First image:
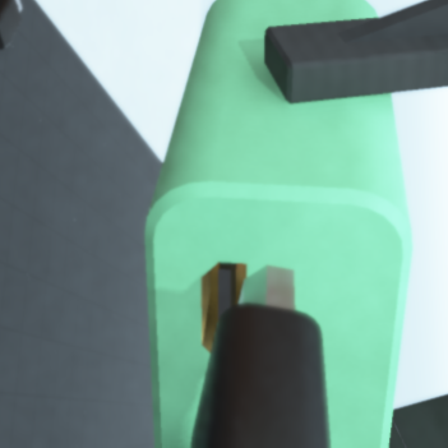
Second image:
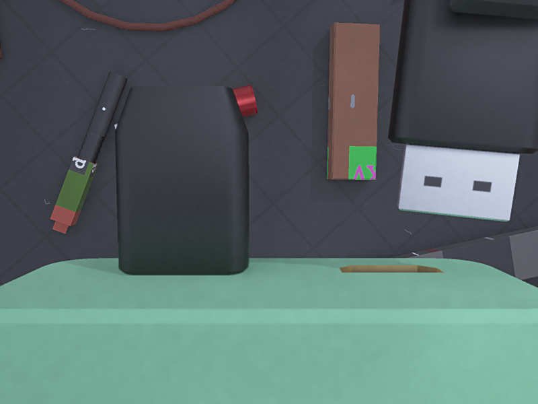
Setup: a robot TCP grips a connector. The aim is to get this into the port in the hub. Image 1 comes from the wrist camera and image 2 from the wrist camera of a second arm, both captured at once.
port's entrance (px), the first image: (223,313)
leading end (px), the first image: (257,321)
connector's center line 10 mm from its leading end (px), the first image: (255,392)
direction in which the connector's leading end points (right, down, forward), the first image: [0.01, -0.37, 0.93]
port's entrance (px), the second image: (388,268)
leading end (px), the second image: (449,213)
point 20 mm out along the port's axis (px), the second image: (392,131)
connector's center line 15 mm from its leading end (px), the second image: (464,102)
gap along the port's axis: 8.6 mm
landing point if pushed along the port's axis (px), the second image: (447,275)
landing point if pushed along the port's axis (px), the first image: (262,266)
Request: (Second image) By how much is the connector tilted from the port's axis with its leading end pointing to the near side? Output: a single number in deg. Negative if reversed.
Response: -1
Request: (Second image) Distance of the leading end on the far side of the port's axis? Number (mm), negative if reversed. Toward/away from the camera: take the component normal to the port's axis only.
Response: -1.8
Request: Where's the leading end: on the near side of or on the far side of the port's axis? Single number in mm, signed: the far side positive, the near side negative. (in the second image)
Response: -1.8
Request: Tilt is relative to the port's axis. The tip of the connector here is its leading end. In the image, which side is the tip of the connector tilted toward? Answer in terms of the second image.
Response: Left
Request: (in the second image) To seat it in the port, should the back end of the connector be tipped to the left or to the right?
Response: left
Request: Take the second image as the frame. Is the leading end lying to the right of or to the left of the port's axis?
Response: right
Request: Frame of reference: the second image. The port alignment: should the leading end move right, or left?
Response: left
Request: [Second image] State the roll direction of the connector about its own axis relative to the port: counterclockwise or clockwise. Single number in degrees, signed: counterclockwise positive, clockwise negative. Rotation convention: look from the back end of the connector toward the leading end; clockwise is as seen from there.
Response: -10
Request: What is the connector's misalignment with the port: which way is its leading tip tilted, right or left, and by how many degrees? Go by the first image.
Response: Left, 2 degrees
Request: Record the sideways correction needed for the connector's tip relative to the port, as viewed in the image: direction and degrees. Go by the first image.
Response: Right, 2°
